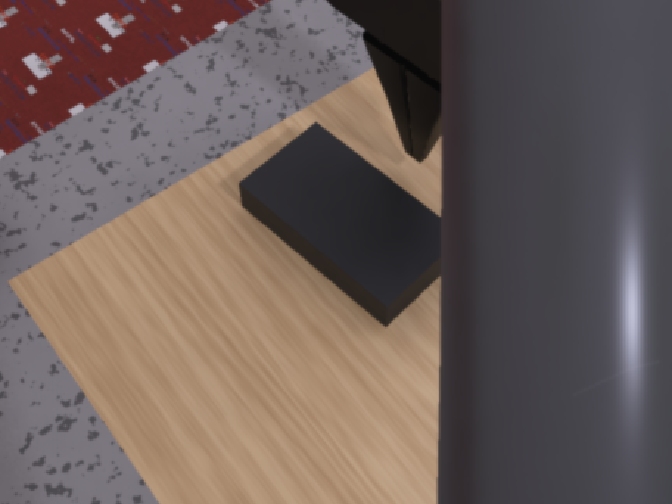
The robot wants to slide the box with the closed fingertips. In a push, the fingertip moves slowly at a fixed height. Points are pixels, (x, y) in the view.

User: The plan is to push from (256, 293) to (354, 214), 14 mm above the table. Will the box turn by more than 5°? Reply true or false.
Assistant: false
